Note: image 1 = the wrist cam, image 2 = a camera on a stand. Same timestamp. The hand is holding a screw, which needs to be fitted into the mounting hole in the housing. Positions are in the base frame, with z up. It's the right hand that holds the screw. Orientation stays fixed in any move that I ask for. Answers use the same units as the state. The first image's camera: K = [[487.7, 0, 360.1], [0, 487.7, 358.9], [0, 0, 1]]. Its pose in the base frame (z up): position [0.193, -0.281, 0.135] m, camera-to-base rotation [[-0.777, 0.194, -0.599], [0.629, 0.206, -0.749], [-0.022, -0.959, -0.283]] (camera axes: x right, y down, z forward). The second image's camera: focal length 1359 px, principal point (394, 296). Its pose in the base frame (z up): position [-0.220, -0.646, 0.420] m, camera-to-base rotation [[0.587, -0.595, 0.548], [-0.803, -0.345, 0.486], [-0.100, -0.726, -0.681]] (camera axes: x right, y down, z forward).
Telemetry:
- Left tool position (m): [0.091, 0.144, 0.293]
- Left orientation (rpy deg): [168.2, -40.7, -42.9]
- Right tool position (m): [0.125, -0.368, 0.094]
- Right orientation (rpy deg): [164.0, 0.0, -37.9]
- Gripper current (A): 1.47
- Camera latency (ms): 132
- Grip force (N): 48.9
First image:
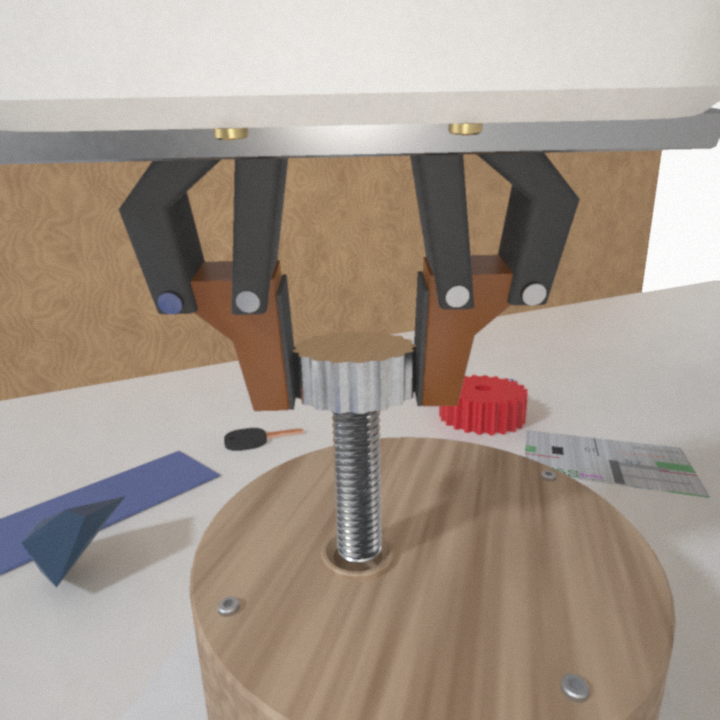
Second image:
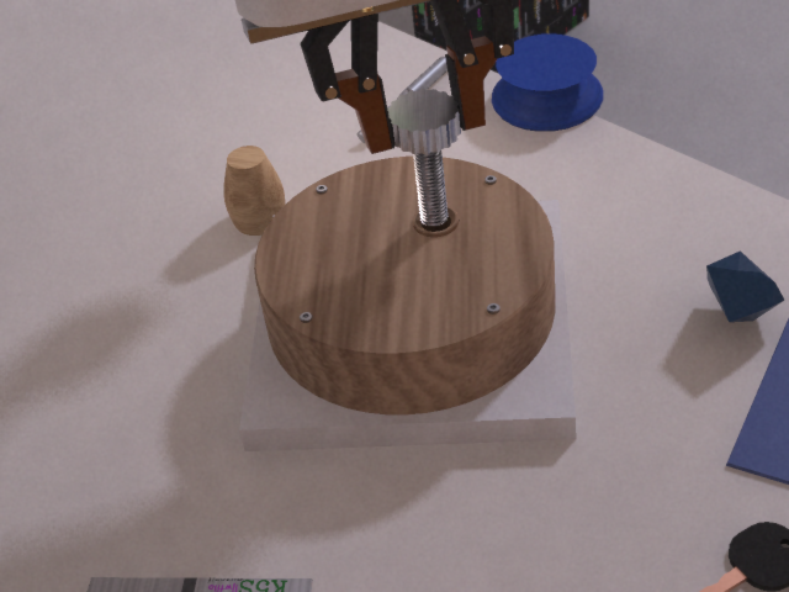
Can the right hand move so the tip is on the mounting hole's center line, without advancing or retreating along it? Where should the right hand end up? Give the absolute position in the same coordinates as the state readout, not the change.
[0.125, -0.368, 0.094]
